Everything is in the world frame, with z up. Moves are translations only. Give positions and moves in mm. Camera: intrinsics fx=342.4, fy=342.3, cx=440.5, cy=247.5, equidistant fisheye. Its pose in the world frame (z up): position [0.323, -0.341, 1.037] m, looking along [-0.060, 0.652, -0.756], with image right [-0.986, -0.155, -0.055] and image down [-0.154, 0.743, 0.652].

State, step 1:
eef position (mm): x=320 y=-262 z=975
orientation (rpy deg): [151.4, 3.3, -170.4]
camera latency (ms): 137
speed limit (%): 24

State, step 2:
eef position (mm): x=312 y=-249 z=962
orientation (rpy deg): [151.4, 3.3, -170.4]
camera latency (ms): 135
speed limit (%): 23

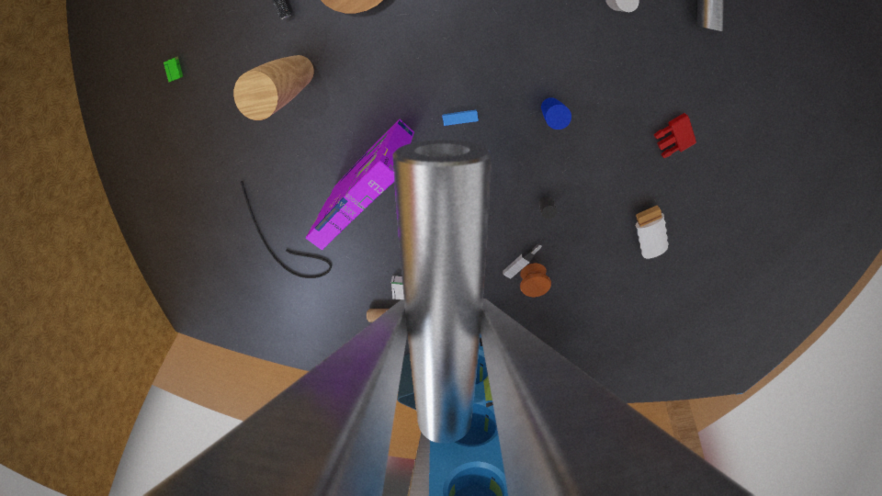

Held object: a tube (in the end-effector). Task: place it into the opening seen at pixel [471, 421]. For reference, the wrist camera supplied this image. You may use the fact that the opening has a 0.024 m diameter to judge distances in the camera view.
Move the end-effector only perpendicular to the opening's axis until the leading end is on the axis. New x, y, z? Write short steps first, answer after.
Now at x=312 y=-249 z=962
Move by x=-12 y=-2 z=-6
x: 312 - 12 = 300
y: -249 - 2 = -251
z: 962 - 6 = 956
Answer: x=300 y=-251 z=956
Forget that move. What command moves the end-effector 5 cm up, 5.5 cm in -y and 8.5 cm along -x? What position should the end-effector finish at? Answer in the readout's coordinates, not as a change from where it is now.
x=227 y=-304 z=1012
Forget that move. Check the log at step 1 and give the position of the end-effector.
x=320 y=-262 z=975
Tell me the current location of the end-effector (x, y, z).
x=312 y=-249 z=962
